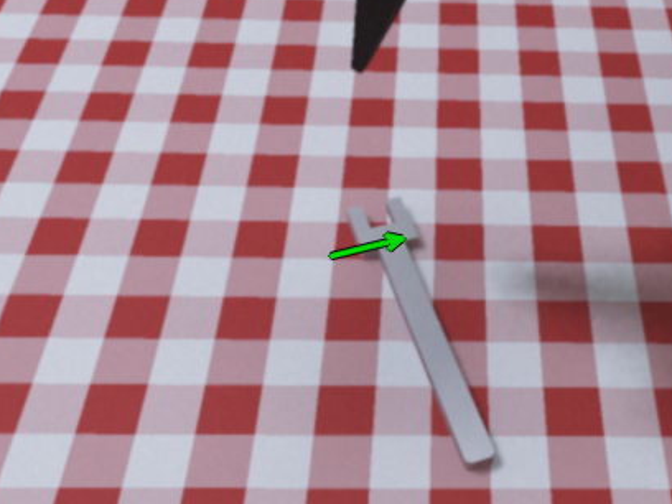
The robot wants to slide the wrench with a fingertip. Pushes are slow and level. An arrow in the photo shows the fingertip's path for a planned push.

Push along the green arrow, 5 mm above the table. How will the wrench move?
It slides, and turns clockwise by about 15° (seen from above).
